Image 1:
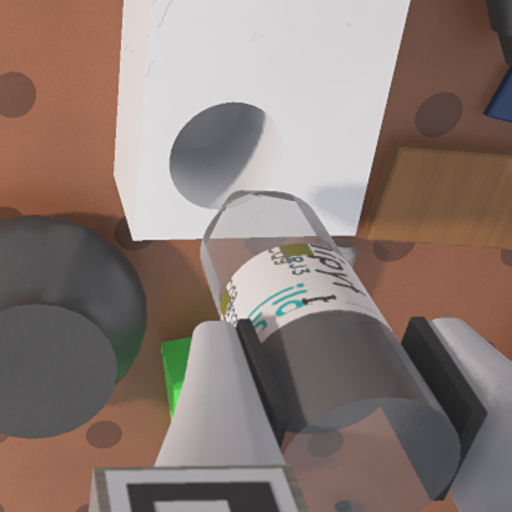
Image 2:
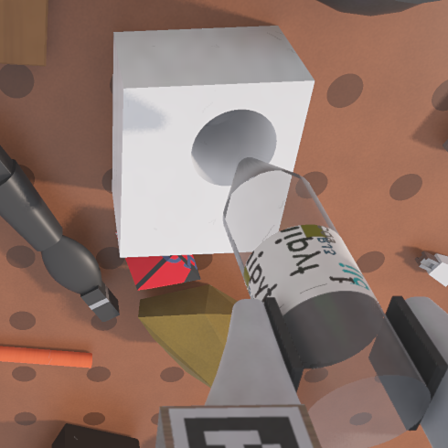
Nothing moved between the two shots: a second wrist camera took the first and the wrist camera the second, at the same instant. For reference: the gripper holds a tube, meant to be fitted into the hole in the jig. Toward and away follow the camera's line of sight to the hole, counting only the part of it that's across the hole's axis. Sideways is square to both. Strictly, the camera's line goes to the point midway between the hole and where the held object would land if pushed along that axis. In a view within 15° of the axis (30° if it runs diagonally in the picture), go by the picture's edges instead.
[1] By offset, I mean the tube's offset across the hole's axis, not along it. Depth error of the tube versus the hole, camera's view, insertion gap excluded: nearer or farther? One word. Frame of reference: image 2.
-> nearer
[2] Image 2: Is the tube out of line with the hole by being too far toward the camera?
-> Yes
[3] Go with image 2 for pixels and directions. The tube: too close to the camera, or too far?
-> Too close
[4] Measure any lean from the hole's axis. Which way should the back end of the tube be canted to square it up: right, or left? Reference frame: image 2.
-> It should be canted left.
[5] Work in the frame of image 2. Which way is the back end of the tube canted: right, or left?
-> It's canted right.
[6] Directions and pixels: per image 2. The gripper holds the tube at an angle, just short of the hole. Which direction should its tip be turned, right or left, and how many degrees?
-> Right, 2 degrees
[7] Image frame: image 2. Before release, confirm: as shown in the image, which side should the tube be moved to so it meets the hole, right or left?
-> Left
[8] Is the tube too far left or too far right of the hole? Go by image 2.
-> right
